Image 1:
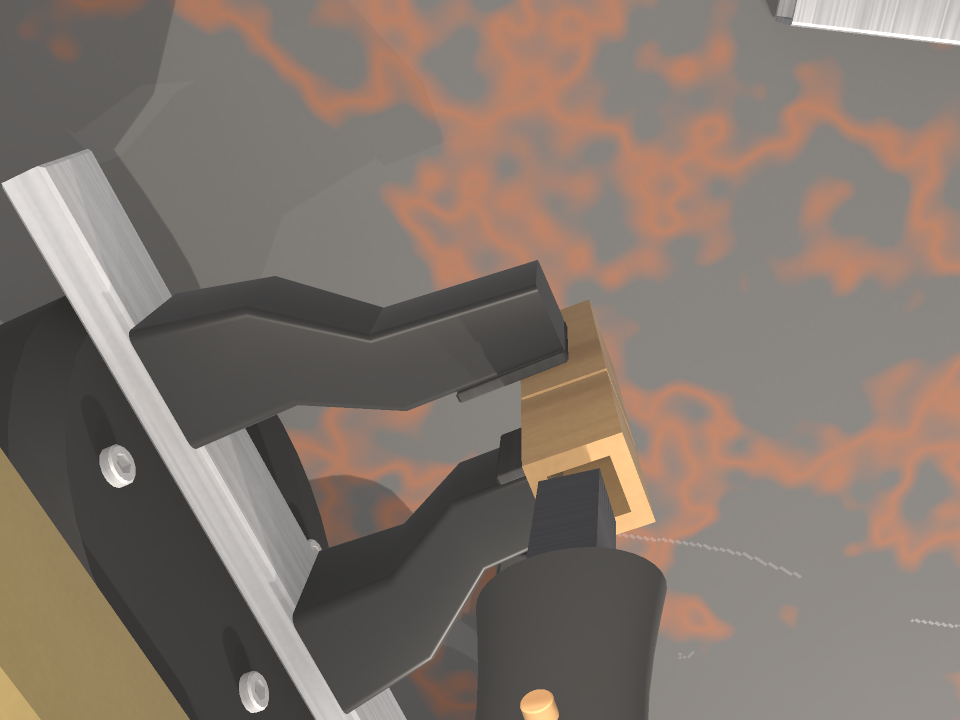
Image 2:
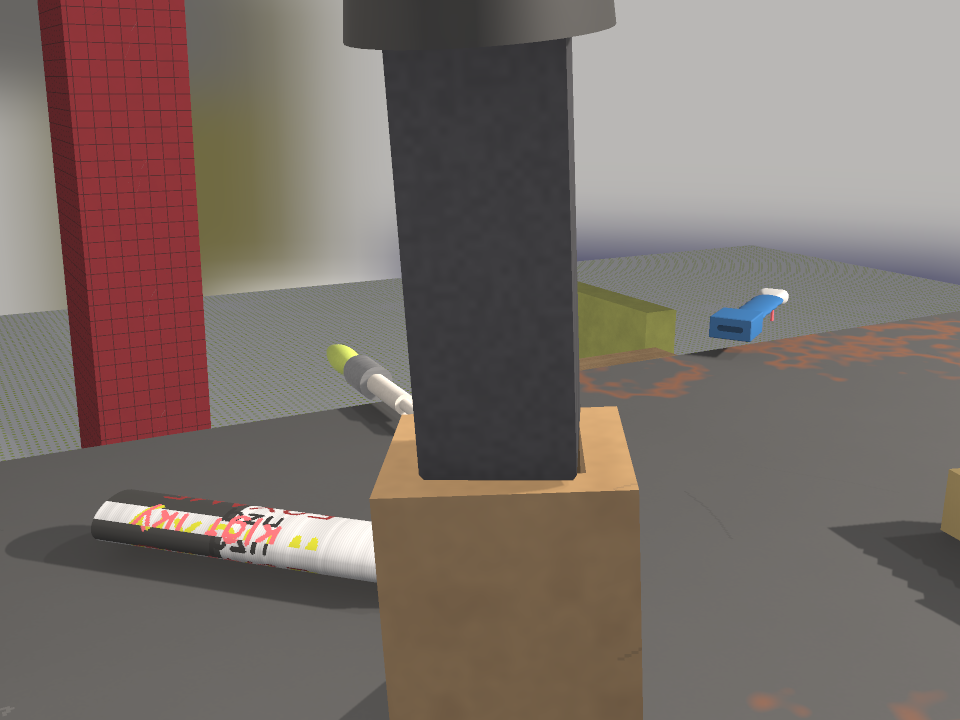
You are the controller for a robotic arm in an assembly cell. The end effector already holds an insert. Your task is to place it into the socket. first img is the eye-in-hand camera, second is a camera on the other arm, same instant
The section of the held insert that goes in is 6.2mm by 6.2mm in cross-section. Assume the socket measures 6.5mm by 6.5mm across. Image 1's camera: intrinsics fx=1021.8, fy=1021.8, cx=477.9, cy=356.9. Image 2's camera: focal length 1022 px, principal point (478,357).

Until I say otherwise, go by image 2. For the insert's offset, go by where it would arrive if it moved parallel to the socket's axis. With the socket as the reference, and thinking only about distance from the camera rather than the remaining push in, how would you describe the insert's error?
Closer to the camera than the target
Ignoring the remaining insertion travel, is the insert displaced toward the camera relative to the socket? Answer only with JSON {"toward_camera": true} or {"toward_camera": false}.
{"toward_camera": true}
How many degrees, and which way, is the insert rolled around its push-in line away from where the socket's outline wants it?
4° clockwise.
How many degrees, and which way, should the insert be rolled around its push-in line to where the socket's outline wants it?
4° counterclockwise.
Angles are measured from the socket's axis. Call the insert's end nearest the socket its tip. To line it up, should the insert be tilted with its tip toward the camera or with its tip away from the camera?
Tilt it 6° with its tip toward the camera.
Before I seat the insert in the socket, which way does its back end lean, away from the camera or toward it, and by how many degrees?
Toward the camera, by 6 degrees.
